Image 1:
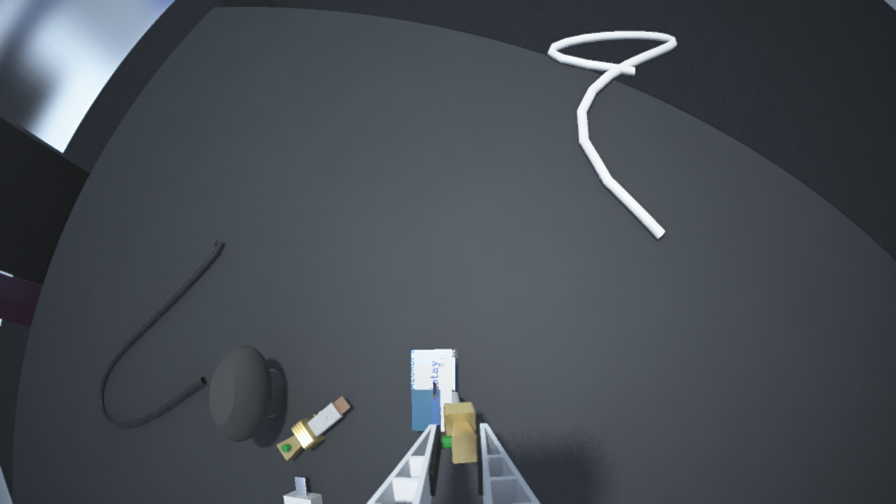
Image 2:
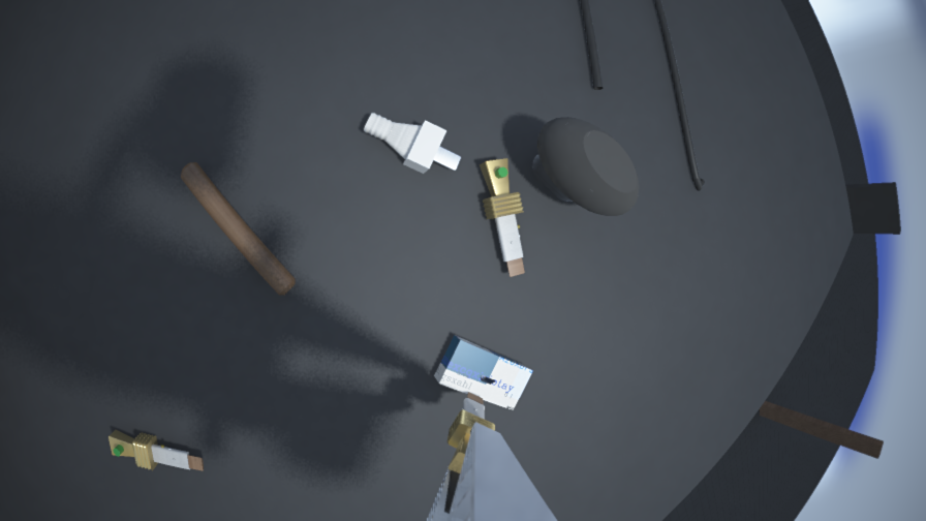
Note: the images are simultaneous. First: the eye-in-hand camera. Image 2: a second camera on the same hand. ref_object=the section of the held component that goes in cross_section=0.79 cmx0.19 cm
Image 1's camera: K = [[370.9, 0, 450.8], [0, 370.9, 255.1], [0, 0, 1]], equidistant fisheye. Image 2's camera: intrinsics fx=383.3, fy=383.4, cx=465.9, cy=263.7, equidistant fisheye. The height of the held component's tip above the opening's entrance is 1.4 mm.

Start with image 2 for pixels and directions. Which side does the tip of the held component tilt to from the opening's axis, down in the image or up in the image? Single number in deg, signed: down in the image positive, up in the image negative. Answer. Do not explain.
-4
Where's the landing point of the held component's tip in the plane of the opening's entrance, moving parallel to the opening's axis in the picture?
(473, 395)
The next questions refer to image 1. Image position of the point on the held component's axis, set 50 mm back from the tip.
(463, 444)
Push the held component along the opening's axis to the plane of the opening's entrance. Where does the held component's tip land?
(454, 395)
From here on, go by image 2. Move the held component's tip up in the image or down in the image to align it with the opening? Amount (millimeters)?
Up, 7.0 mm
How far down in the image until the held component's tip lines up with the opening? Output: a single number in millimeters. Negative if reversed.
-7.0
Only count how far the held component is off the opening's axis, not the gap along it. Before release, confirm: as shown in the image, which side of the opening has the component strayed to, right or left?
Left
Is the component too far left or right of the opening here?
left
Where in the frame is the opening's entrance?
(487, 380)
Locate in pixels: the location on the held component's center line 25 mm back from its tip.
(472, 424)
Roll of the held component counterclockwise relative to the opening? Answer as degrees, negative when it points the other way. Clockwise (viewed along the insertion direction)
1
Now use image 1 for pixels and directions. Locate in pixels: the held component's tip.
(453, 395)
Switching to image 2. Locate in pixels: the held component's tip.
(474, 396)
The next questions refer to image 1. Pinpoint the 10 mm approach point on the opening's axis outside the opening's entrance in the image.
(431, 391)
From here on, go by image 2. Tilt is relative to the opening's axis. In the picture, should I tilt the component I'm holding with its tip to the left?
Yes
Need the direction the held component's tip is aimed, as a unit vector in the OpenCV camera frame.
[0.06, -0.13, 0.99]
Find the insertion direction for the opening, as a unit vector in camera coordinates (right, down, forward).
[-0.30, -0.06, 0.95]
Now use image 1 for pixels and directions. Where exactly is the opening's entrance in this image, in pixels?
(435, 390)
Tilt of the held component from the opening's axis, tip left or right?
Left
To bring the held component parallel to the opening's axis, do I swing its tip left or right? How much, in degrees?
Right, 14°
